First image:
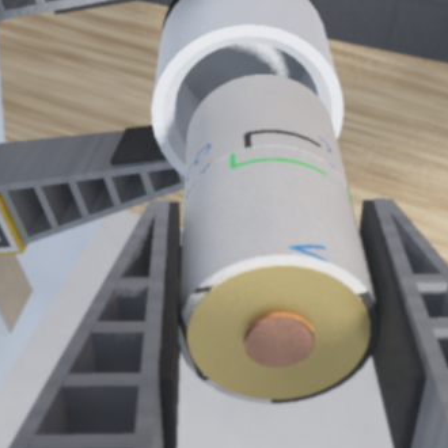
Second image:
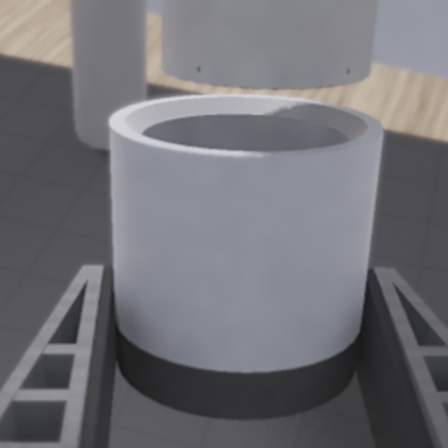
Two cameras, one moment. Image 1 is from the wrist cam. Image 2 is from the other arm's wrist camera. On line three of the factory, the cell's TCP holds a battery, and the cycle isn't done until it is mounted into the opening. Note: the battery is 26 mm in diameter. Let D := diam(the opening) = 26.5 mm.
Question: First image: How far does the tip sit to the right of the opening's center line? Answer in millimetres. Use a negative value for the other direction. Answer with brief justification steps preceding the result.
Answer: Tip at (260, 142), opening at (247, 117)
Gap along the axis ≈ 5.7 mm
Pushed straight in, it lands at (259, 126)
Its miss has a component of 10.9 px to the right
Scale that way ≈ 5.53 px/mm
Offset = 10.9 / 5.53 = 2.0 mm
Final answer: +2.0
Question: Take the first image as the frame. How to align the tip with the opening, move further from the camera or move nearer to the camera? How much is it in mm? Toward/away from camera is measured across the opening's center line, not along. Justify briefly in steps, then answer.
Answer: The first image: tip at (260, 142), opening at (247, 117)
The second image: tip at (264, 72), opening at (245, 120)
Let g be the gap along the axis, d the offset away from the first image's camera, and s the offset to the right in the first image
s ≈ 2.0 mm
In the first image it looks 4.4 mm out along the axis: 0.47 g + 0.88 d - 0.01 s = 4.4
In the second image it looks 6.0 mm out along the axis: 0.98 g - 0.01 d + 0.22 s = 6.0
Solving: g = 5.7 mm, d = 2.0 mm
Final answer: 2.0 mm nearer
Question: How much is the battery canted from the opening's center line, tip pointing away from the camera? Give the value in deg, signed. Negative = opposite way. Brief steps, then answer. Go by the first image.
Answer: Tip at (260, 142)
50 mm back along its center line: (278, 337)
If it were straight, that would be at (278, 337)
The difference has a component of 0.0 px nearer to the camera
At about 5.69 px/mm, that's 0.0 / 5.69 = 0.0 mm
Its rear end leans asin(0.0 / 50) = 0° that way
Final answer: 0
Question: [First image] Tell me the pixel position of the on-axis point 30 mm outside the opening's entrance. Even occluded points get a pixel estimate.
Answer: (254, 211)
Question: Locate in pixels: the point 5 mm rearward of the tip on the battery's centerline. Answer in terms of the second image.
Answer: (266, 29)
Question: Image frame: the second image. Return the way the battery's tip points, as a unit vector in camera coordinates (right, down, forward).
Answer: [-0.01, 0.89, 0.45]
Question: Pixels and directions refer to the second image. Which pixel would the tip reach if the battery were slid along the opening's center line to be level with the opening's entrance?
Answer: (262, 118)
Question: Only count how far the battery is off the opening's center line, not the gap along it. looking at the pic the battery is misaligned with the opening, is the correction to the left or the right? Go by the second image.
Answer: to the left
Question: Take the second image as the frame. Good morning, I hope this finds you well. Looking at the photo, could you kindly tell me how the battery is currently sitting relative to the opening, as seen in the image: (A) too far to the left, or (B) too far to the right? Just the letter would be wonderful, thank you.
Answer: B
